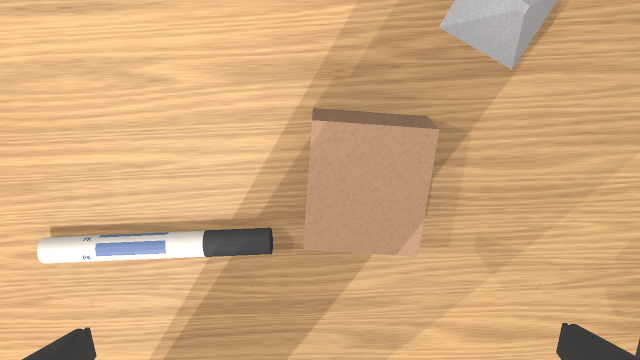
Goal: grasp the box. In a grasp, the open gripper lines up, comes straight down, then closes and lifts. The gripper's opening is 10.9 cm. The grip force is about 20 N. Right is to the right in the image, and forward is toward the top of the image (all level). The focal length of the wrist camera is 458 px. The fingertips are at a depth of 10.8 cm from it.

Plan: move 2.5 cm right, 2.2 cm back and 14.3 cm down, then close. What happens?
It's held firmly, and lifts cleanly.
